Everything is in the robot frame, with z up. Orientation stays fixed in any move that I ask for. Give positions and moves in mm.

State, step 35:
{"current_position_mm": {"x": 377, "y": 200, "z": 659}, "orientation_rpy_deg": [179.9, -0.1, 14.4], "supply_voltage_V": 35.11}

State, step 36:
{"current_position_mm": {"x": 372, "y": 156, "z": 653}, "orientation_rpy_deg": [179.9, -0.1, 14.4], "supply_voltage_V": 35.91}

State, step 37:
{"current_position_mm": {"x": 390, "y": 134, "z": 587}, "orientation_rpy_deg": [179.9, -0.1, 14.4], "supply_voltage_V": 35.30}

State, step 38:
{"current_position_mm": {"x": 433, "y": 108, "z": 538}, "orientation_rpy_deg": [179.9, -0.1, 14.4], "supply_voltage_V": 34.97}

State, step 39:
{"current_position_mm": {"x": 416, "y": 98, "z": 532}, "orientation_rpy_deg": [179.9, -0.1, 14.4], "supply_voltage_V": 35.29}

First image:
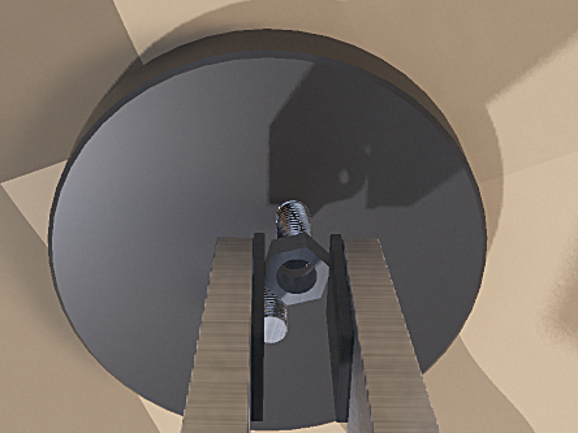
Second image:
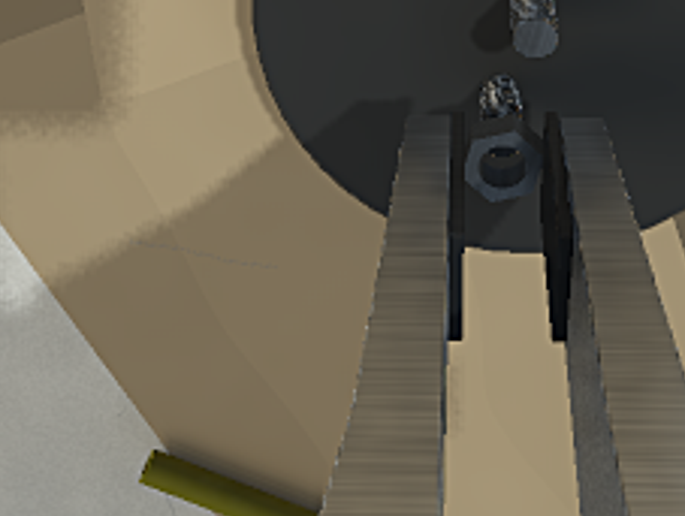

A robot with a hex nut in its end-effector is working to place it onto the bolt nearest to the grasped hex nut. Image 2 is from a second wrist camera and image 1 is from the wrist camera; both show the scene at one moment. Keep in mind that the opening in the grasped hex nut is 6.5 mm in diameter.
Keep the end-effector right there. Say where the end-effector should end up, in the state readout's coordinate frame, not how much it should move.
{"x": 416, "y": 98, "z": 532}
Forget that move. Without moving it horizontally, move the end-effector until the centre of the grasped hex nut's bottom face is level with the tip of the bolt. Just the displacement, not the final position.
{"x": 0, "y": 0, "z": -2}
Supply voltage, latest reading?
35.29 V
